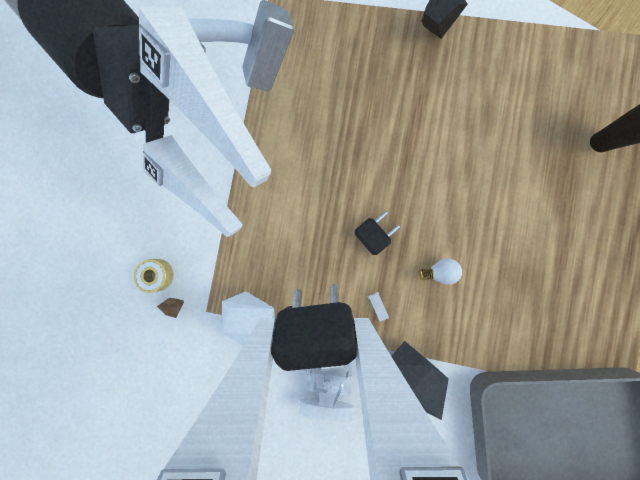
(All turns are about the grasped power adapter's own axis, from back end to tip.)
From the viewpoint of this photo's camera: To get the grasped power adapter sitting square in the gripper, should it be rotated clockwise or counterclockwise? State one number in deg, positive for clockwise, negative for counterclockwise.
12

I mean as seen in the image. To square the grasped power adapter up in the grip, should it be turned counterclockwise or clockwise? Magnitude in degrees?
12° clockwise

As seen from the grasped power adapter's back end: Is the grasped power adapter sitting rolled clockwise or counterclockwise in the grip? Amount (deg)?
12° counterclockwise

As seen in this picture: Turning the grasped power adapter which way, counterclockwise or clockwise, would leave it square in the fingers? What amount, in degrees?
12° clockwise
